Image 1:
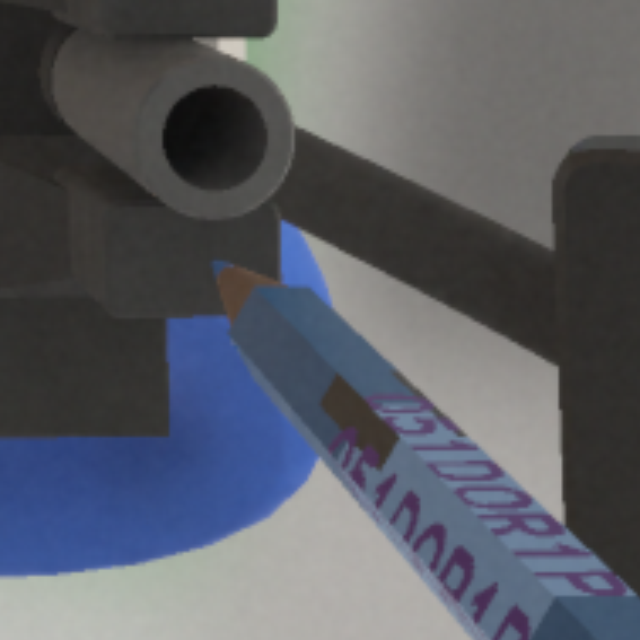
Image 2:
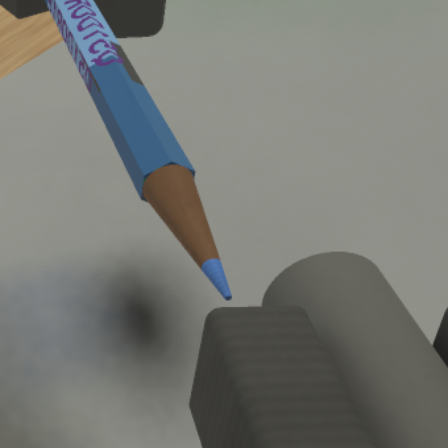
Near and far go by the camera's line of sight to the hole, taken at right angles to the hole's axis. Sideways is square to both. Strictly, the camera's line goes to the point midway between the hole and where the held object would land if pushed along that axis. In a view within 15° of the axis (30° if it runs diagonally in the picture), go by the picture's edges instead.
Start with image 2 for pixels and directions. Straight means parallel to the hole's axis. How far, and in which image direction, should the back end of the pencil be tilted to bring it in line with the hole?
3° to the right
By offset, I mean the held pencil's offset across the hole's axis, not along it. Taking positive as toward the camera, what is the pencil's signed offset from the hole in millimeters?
+5.1 mm
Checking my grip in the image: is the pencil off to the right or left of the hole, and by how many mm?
Left, 9.1 mm
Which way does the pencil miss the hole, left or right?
left
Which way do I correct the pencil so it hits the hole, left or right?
right
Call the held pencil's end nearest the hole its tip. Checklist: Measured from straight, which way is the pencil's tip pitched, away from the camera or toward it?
The tip is pitched 2° away from the camera.
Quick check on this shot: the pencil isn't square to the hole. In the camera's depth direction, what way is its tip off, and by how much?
Away from the camera, 2°
